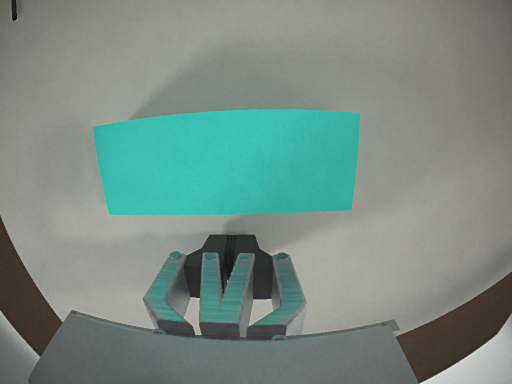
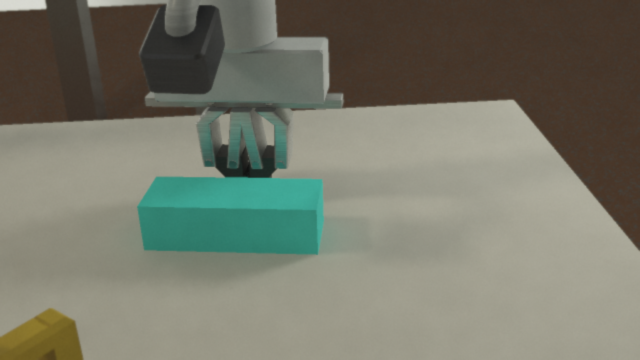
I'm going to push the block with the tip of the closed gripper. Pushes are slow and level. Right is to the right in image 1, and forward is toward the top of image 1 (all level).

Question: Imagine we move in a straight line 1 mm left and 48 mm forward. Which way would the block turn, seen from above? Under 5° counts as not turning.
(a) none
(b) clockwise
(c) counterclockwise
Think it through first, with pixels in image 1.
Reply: The push goes from (232, 250) to (226, 157).
In image 1, it goes mostly up.
The center of mass is at (223, 157). Projected to the push's height, it's at (226, 153).
The push's line passes through the center of mass.
Pushing up, through the center of mass, slides it with almost no turn.
Answer: a
